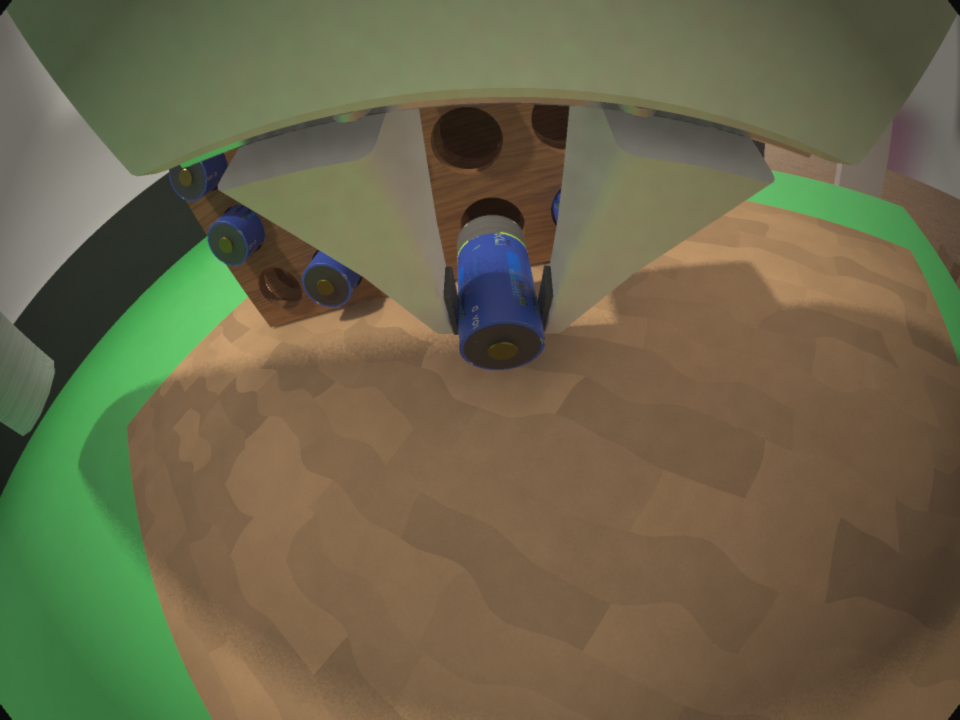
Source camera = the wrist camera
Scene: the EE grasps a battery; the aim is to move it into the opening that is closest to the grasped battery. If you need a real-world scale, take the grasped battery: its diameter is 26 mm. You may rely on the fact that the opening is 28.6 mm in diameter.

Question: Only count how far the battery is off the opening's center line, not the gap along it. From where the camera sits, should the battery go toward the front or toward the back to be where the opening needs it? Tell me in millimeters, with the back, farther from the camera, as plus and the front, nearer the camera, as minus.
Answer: +3.6 mm
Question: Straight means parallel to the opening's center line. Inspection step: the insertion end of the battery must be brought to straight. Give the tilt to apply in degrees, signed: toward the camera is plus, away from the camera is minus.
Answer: -11°
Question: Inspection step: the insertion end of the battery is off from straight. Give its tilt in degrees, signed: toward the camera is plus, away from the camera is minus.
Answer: 11°
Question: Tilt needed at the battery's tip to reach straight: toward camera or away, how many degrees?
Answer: Away, 11°
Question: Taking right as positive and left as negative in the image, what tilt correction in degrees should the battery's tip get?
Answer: 6°
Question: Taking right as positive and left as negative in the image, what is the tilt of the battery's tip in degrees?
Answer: -6°
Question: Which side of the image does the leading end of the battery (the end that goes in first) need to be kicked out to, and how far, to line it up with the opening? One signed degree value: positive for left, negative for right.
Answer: -6°
